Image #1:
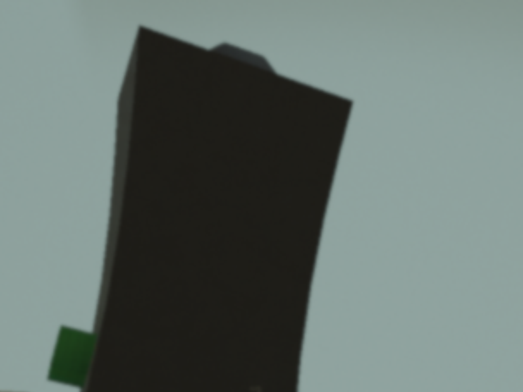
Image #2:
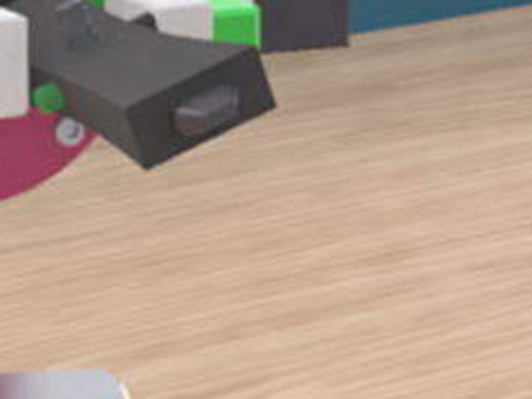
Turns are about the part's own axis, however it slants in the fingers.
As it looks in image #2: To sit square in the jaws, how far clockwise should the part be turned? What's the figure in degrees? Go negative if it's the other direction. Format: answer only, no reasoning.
20.0
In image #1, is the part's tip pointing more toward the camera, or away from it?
Away
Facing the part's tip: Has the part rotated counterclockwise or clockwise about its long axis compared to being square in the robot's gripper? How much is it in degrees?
Counterclockwise, 20.0°
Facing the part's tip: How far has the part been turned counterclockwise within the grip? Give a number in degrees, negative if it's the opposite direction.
20.0
